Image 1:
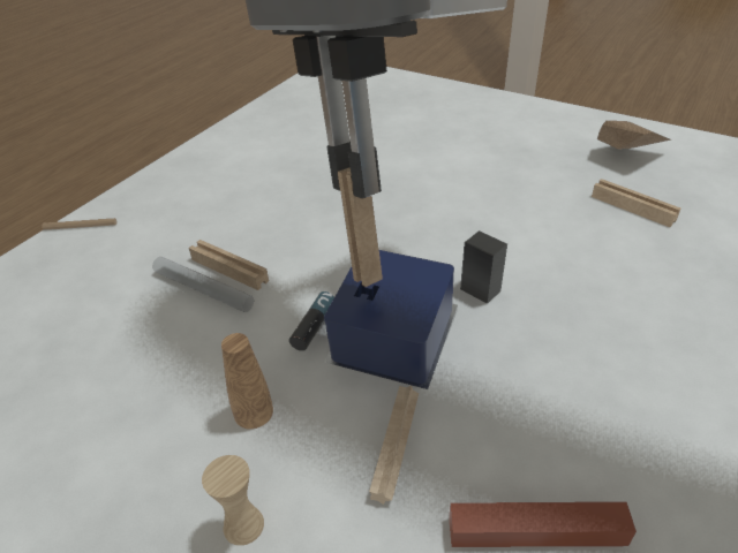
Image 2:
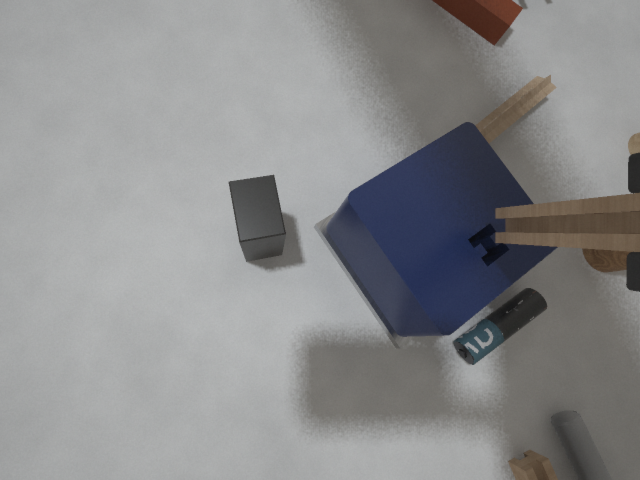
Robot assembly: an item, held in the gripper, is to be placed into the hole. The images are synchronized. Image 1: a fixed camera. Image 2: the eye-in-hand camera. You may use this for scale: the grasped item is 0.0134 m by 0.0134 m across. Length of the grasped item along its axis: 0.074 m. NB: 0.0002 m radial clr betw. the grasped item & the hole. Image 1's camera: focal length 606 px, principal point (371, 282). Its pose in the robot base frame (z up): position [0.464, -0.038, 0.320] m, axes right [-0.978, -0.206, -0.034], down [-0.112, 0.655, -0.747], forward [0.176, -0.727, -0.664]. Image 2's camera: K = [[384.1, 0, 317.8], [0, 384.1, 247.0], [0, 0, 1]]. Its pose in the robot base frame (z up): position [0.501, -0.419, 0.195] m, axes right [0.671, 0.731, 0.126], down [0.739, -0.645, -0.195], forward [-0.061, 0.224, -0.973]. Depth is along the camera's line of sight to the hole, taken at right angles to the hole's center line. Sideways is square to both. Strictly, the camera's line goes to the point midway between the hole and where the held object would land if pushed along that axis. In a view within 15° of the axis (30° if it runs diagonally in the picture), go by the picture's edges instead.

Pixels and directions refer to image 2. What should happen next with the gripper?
Tilt the item's back end 12° up in the image and 13° farther from the camera, pivoting on its tip. Twist it 31° counterclockwise, as seen from its back end. Shift the item 3.6 mm down in the image and 2.2 mm closer to the camera. Then slide it straight in.
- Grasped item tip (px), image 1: (368, 279)
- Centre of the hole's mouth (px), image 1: (366, 291)
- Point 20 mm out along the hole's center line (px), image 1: (364, 270)
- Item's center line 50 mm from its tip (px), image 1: (358, 207)
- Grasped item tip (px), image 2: (512, 225)
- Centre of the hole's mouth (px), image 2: (488, 244)
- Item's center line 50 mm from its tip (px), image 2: (619, 222)
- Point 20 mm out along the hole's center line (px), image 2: (521, 231)
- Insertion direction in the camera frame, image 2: [-0.18, 0.23, 0.95]
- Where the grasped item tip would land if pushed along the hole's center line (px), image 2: (489, 235)
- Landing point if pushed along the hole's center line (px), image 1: (369, 295)

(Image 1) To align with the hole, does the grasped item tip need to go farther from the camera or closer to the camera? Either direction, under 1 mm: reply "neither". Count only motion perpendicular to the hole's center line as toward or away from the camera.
Farther

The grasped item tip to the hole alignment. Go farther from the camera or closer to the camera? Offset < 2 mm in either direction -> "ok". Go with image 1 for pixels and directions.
Farther

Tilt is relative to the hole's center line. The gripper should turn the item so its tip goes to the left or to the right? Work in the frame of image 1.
So the tip goes to the left.

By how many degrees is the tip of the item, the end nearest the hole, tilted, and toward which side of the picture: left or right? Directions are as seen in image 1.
2° to the right
